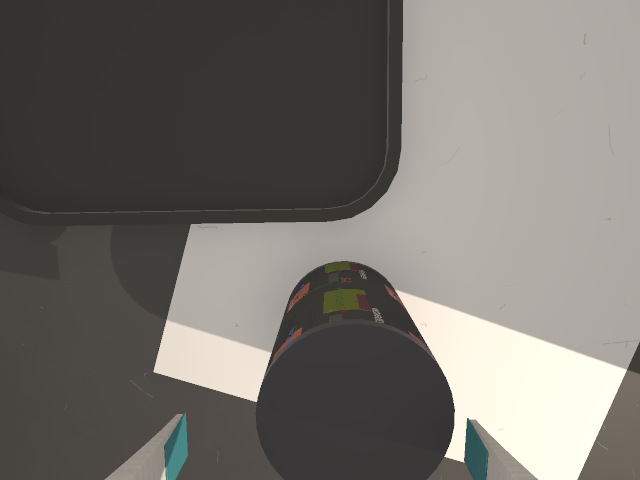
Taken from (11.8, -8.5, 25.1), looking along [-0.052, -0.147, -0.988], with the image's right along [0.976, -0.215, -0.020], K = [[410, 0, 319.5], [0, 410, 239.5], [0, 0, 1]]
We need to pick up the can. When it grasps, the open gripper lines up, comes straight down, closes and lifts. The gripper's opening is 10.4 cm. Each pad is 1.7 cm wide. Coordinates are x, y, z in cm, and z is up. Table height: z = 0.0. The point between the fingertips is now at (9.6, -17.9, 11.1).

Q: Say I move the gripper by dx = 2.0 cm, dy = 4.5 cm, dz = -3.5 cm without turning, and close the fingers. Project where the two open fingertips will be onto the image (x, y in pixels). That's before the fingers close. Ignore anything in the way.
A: (230, 285) and (468, 288)

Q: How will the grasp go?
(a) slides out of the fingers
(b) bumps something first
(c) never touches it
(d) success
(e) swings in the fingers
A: a

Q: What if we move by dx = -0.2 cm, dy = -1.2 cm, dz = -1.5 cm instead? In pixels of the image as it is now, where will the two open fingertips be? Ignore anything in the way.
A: (202, 437) and (452, 442)

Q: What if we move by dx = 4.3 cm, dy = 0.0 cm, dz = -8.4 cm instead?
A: (309, 328) and (491, 331)

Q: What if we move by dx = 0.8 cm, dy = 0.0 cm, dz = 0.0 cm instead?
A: (206, 430) and (485, 435)

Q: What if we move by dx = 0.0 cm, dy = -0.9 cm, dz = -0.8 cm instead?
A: (199, 441) and (462, 447)
